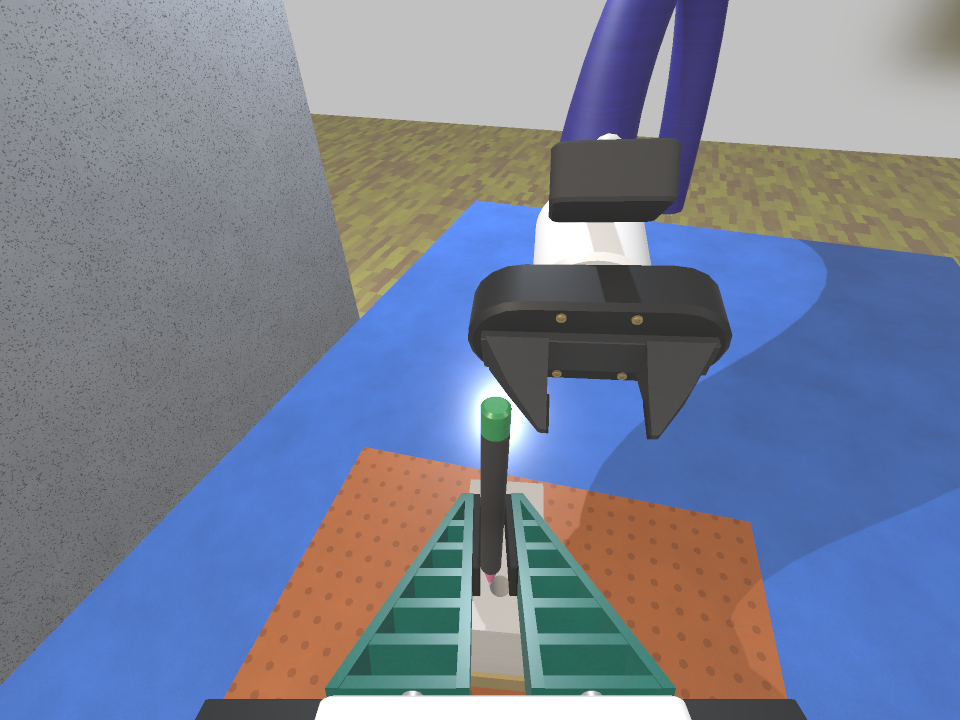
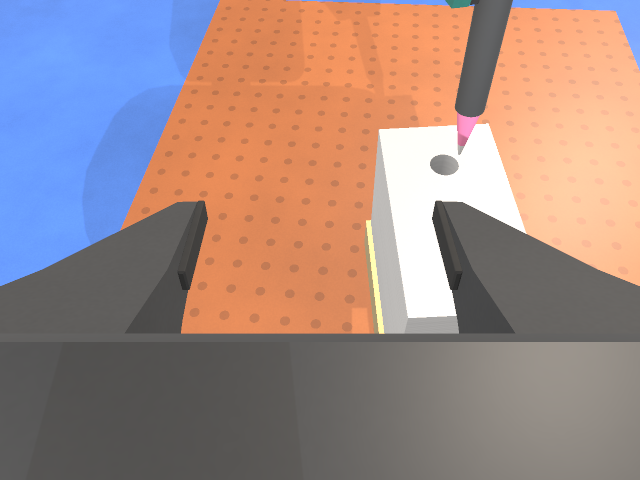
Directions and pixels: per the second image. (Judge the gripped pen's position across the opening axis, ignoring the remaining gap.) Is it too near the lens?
No

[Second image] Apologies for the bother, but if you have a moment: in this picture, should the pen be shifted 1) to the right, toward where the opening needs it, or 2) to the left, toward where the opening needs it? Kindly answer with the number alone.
2

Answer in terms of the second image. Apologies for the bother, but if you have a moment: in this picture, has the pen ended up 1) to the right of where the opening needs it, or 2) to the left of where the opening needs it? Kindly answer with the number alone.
1

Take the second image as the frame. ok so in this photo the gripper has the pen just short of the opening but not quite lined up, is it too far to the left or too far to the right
too far to the right

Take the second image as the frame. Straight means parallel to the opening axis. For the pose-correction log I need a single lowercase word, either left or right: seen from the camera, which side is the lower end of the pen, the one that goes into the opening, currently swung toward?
right

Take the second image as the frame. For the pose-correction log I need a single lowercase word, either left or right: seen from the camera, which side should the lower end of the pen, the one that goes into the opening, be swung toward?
left
